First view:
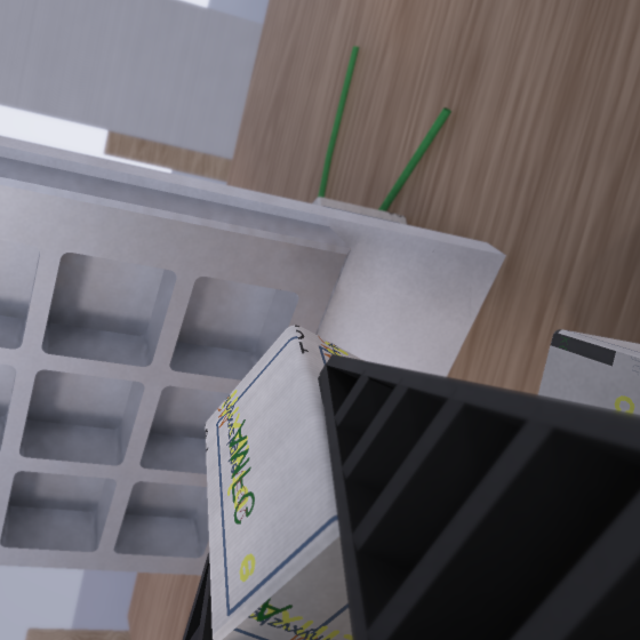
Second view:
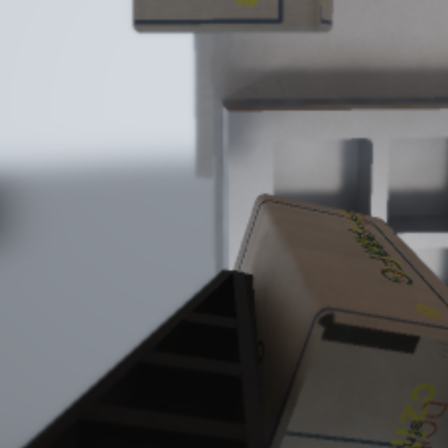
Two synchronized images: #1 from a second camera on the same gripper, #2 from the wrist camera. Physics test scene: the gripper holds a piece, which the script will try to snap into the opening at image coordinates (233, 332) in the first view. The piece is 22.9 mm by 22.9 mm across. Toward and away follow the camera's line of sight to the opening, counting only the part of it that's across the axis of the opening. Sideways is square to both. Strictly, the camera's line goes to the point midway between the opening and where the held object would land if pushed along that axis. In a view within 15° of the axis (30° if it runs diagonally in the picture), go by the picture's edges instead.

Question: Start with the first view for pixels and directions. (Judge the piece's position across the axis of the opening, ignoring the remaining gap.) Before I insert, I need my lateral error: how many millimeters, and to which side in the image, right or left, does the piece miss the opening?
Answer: 6 mm, right
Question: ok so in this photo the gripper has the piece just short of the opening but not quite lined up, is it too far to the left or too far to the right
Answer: too far to the right
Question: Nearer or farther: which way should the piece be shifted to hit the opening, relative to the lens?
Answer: Farther
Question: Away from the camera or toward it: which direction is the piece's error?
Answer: Toward the camera.
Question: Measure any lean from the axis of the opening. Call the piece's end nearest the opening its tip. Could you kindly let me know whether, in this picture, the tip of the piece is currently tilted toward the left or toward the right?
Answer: The tip is tilted toward the right.
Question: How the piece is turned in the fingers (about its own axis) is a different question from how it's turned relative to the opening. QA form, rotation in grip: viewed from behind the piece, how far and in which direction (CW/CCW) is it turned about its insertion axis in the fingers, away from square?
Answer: 6° CW
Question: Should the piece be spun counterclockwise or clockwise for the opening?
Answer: Counterclockwise
